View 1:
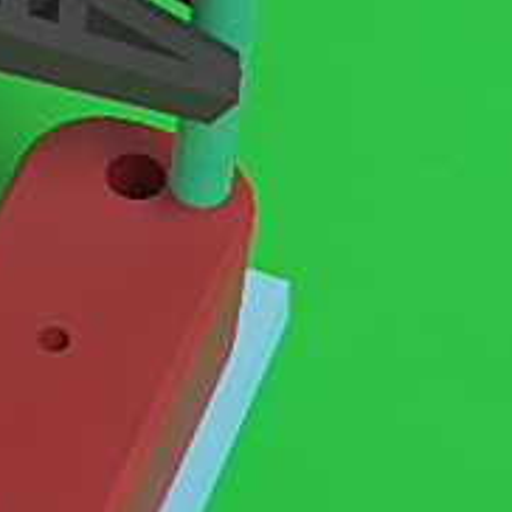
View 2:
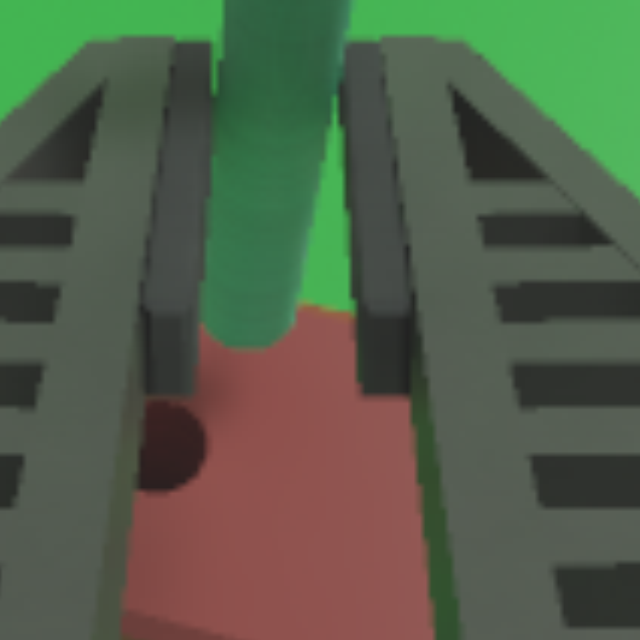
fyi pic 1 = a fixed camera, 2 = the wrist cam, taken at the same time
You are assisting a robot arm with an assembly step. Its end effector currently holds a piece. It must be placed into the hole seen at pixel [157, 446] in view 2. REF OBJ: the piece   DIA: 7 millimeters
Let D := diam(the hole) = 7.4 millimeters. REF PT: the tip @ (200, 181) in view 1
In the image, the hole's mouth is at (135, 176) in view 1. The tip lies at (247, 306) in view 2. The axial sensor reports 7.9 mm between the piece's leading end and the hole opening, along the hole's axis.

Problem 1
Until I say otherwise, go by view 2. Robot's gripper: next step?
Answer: Swing the piece's tail end 6° left, pivoting on its tip. Move the piece 7.9 mm left and 6.1 mm toward the camera. Then slide it straight in.

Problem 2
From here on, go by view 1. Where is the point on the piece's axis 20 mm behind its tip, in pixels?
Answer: (213, 77)

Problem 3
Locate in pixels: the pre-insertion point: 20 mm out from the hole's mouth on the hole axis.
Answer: (149, 59)

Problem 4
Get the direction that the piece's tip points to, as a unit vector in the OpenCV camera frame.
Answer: [-0.07, 0.55, 0.83]

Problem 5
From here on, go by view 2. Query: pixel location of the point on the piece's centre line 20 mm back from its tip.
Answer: (267, 158)

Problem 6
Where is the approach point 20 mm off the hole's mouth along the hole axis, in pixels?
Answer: (128, 321)

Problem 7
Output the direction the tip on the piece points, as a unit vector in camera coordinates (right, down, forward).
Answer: [-0.07, 0.57, 0.82]

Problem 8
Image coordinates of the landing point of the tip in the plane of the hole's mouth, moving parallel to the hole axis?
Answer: (252, 355)

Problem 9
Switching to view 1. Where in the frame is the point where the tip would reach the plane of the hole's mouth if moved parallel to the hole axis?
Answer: (194, 226)

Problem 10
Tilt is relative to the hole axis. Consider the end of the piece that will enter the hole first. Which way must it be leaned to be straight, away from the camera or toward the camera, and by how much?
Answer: Toward the camera, 7°

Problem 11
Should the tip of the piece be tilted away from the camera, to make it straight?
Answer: No
